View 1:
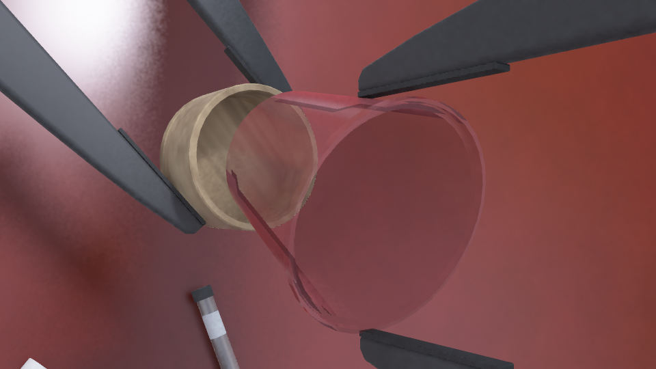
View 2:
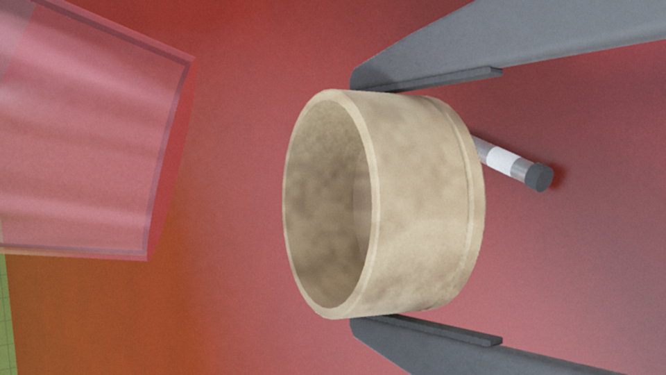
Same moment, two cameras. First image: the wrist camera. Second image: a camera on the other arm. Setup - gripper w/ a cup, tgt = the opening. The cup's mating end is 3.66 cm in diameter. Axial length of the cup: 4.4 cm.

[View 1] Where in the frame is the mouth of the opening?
[258, 157]
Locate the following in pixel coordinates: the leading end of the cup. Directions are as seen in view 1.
[289, 159]
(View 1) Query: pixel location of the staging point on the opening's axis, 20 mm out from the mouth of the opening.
[294, 153]
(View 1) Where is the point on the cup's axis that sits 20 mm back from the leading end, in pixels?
[331, 184]
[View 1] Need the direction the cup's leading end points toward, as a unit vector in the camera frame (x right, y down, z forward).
[-0.56, -0.33, 0.76]
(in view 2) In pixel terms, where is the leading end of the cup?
[173, 159]
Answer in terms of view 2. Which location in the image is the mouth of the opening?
[322, 203]
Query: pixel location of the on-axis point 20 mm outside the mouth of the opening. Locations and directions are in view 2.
[225, 205]
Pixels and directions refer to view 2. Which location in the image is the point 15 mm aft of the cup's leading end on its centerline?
[86, 139]
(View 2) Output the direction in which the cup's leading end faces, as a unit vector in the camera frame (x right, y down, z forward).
[0.96, 0.23, 0.16]
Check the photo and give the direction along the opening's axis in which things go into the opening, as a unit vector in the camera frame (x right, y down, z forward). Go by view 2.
[0.90, 0.00, 0.43]
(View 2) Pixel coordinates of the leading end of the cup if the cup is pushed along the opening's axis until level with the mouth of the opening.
[329, 162]
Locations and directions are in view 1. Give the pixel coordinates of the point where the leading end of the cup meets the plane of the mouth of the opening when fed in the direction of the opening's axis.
[234, 164]
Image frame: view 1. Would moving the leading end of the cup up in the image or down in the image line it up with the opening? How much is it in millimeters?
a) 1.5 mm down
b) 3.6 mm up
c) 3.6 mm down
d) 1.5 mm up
d
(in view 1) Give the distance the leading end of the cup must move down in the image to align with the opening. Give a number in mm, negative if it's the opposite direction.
-1.5
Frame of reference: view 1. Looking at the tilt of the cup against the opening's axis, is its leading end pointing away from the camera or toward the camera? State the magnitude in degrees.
3° away
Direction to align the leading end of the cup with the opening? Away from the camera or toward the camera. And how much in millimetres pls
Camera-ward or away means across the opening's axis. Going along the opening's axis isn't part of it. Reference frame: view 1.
8.8 mm away
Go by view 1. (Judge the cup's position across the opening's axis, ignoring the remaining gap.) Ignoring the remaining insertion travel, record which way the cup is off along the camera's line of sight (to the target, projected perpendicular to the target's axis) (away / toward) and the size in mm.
Toward, 8.8 mm
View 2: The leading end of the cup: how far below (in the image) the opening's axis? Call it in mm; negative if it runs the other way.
-8.3
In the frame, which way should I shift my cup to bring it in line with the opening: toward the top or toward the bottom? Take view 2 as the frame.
bottom
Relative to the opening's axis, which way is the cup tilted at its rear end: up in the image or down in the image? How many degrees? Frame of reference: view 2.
13° up
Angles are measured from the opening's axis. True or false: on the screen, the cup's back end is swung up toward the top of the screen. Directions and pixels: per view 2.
True
